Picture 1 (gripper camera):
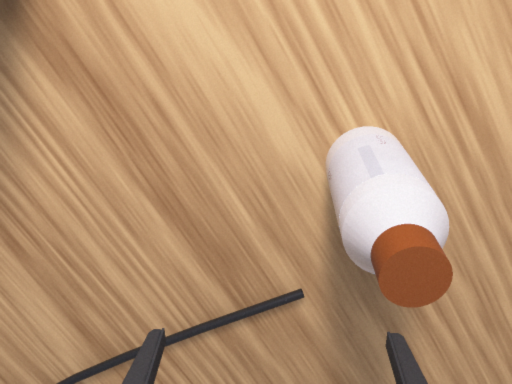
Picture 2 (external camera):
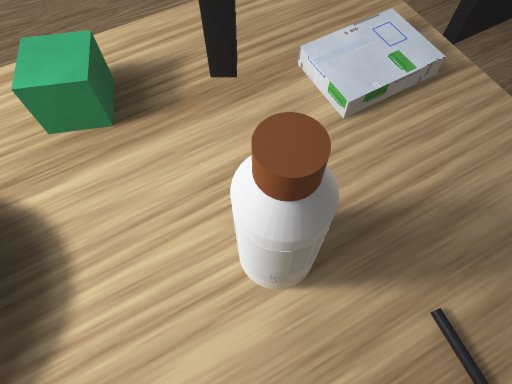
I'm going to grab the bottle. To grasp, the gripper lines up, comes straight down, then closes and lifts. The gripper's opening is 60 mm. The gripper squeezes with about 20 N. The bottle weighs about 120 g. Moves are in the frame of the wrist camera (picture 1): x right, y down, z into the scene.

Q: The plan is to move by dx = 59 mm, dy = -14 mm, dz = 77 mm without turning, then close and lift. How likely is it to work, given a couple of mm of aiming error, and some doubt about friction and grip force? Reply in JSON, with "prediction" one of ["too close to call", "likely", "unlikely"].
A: {"prediction": "too close to call"}
